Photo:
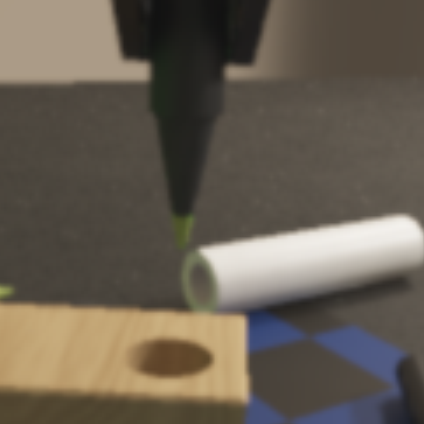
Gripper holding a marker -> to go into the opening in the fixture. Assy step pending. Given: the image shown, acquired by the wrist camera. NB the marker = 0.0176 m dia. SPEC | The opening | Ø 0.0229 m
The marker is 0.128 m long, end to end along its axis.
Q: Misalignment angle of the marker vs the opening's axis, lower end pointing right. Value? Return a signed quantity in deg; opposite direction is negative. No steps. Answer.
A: 0
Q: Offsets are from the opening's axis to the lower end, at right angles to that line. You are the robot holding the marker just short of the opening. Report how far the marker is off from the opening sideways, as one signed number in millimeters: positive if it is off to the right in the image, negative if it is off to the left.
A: +2.3 mm
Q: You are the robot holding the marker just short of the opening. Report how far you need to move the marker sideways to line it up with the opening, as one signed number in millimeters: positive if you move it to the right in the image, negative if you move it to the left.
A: -2.3 mm
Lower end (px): [181, 247]
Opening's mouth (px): [168, 357]
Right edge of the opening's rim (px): [214, 358]
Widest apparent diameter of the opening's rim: 91 px
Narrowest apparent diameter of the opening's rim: 40 px
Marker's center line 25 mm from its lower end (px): [185, 145]
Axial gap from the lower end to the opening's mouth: 28.8 mm
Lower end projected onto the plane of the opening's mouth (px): [177, 356]
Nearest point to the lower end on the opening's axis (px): [171, 247]
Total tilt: 0°
